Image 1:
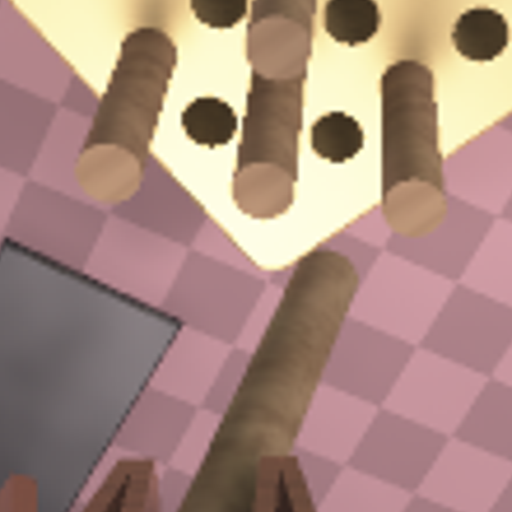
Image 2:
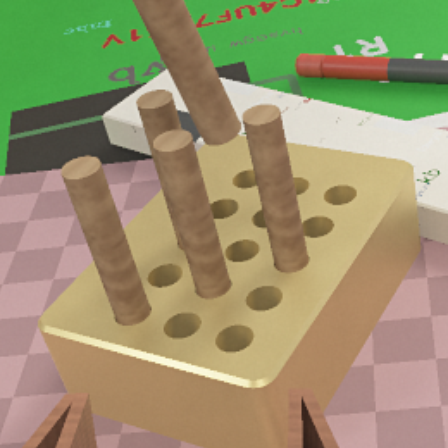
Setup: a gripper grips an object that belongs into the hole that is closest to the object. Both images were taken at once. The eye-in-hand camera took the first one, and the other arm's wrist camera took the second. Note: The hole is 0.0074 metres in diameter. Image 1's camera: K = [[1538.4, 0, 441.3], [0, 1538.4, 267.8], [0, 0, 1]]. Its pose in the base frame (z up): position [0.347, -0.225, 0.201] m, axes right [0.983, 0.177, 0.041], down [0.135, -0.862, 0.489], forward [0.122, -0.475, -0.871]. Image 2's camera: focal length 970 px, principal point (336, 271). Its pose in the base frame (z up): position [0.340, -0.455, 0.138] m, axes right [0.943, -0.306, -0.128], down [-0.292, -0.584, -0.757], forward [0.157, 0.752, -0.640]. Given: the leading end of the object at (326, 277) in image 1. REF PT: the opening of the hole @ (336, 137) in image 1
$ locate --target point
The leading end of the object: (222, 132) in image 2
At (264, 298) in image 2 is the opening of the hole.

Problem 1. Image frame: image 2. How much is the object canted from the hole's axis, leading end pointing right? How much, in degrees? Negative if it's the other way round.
+10.6
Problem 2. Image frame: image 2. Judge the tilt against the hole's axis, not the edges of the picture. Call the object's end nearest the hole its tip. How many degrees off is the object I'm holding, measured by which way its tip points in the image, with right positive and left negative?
10.6°
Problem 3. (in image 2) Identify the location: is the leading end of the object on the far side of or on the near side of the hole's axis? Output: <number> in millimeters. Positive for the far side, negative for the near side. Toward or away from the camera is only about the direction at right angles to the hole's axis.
+0.3
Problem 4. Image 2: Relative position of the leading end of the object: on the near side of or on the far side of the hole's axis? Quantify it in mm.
far side, 0.3 mm
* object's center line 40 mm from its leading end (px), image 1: (230, 495)
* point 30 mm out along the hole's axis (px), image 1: (331, 244)
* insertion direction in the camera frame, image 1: [-0.04, -0.49, 0.87]
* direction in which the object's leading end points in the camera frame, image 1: [0.15, -0.48, 0.87]
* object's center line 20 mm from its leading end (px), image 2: (175, 35)
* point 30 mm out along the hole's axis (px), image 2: (234, 173)
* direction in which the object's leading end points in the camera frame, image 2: [0.29, 0.67, 0.68]
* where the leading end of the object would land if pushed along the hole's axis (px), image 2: (261, 297)
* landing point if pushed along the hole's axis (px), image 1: (333, 134)
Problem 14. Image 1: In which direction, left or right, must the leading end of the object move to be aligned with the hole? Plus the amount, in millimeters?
right, 0.4 mm
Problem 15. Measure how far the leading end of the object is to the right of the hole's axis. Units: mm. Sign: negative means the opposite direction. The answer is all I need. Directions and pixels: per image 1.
-0.4
